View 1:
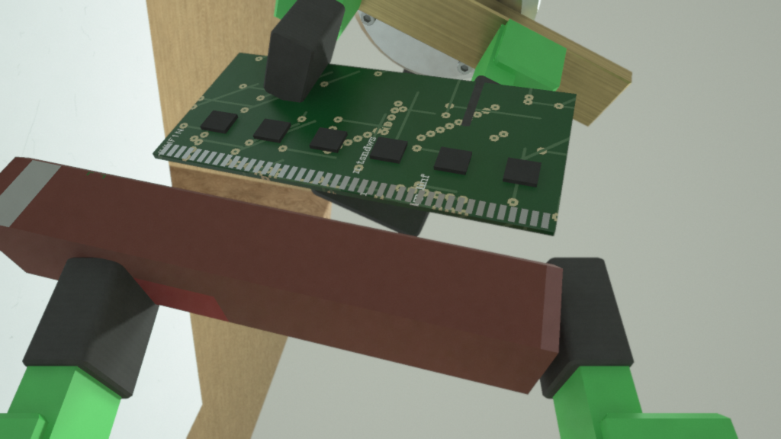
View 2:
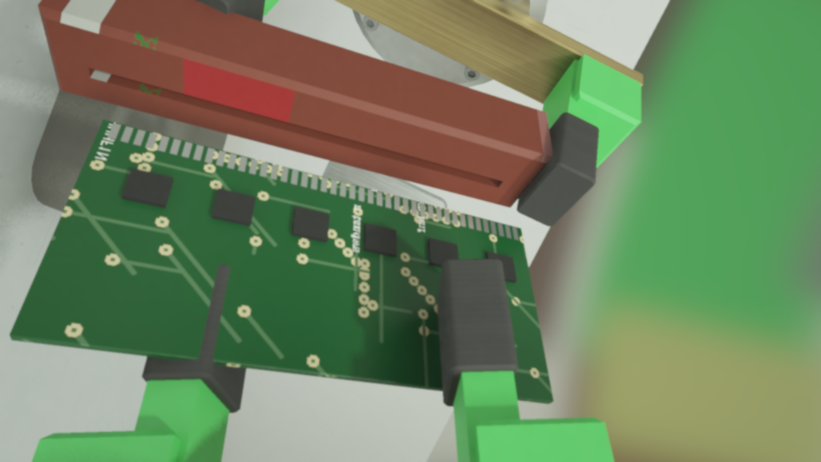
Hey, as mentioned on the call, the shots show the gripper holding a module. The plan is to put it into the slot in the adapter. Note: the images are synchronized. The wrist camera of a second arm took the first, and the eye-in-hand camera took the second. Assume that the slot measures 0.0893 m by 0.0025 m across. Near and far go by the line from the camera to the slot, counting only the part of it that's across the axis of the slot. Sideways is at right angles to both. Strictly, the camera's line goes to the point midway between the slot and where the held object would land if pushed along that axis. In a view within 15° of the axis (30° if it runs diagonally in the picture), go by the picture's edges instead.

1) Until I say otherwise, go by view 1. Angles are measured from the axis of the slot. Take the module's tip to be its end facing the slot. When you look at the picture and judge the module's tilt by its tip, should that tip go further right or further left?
The tip should go further right.

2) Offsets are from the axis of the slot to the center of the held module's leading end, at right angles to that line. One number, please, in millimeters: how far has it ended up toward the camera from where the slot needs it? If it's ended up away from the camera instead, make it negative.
+2.8 mm

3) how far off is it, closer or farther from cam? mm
closer, 2.8 mm

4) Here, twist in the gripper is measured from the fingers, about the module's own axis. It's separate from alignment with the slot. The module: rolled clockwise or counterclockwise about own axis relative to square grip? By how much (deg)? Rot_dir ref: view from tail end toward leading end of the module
23.8 degrees clockwise

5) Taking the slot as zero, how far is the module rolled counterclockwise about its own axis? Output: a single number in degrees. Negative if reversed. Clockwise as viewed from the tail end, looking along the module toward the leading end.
-5.3

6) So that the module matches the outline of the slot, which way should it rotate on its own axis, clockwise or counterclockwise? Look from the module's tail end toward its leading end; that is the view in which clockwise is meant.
counterclockwise
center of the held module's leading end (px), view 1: (331, 191)
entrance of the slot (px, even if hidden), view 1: (277, 229)
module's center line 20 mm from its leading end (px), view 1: (364, 127)
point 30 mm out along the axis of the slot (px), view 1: (326, 124)
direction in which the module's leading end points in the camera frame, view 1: [-0.31, 0.76, -0.58]
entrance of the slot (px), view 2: (315, 134)
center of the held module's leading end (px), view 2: (341, 183)
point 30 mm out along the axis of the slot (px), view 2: (291, 250)
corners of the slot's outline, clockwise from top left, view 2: (95, 69), (498, 180), (493, 186), (97, 79)
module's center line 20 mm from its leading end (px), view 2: (336, 265)
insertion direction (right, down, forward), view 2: [0.04, -0.82, 0.58]
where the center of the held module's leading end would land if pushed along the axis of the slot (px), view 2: (347, 143)
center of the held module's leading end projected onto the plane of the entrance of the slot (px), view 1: (313, 236)
